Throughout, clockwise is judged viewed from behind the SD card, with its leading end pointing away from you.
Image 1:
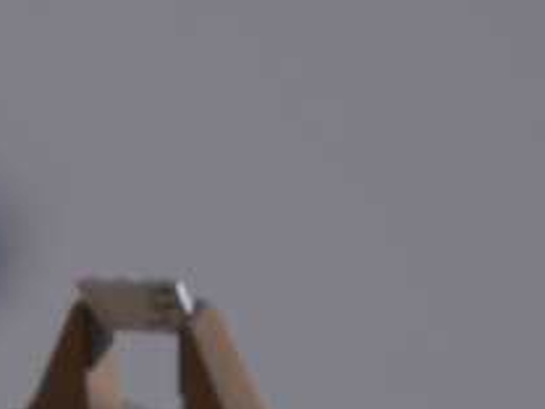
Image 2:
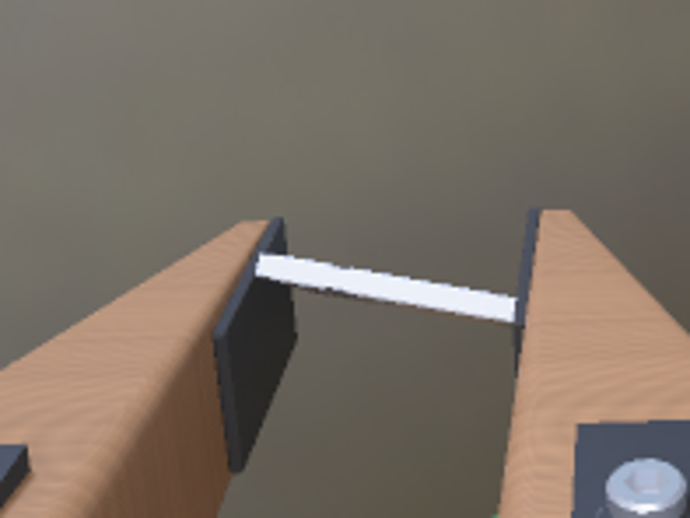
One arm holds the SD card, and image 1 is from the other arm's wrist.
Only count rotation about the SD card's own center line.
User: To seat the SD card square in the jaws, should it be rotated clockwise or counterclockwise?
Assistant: counterclockwise

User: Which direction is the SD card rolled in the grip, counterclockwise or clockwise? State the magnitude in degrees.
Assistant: clockwise, 11.8 degrees
